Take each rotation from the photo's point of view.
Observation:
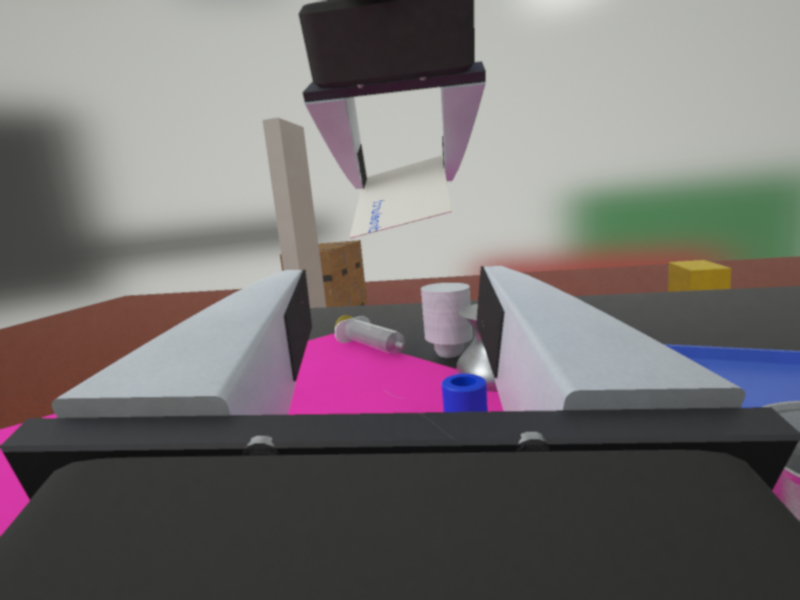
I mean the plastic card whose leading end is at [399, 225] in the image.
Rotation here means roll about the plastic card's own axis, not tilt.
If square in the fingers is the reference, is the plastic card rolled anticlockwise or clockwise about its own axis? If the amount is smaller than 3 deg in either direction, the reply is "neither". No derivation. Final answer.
anticlockwise

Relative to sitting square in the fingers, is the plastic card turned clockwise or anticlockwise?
anticlockwise
